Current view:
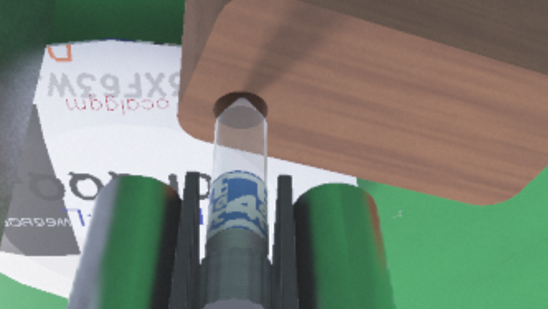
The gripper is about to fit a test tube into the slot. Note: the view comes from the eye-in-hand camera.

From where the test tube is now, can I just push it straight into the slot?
No. Swing the test tube's back end 15.0 degrees farther from the camera, pivoting on its tip. Move the test tube 2.2 mm farther from the camera. Then push it straight in.
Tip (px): [242, 103]
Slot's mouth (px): [240, 110]
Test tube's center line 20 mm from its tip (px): [239, 177]
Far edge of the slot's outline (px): [240, 128]
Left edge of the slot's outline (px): [213, 110]
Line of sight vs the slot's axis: 47.1 degrees
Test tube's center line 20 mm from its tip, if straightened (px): [241, 203]
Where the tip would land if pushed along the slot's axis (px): [242, 101]
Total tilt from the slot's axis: 15.0 degrees
